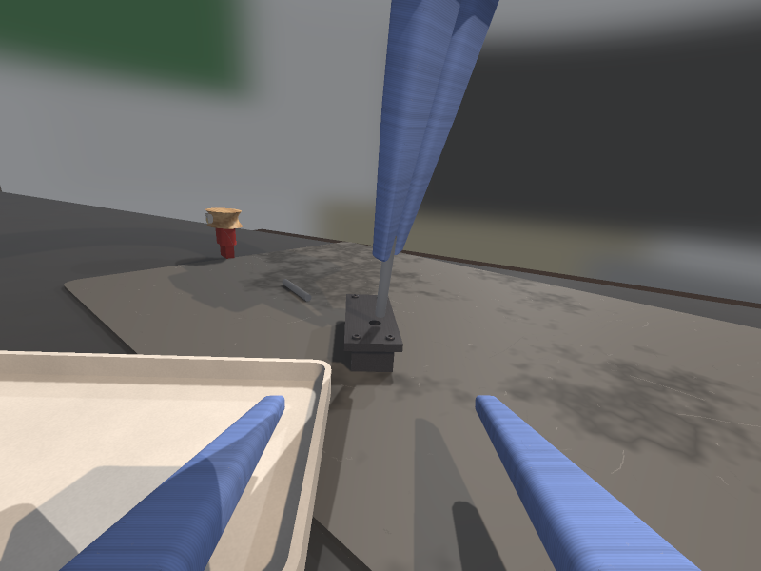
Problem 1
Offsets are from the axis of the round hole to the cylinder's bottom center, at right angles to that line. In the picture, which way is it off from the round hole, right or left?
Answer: right
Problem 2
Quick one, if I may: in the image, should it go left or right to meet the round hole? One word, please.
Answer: left
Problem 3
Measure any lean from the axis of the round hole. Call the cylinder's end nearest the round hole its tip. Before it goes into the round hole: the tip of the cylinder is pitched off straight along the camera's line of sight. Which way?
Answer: Away from the lens
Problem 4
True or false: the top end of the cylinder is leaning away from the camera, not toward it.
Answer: False
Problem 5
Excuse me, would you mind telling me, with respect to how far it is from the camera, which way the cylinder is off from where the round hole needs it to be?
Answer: Too near the camera
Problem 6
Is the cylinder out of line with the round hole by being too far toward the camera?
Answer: Yes
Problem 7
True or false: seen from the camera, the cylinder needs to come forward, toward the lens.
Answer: False
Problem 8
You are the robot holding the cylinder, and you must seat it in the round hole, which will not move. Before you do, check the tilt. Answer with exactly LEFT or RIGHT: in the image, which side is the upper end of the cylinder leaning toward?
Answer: RIGHT
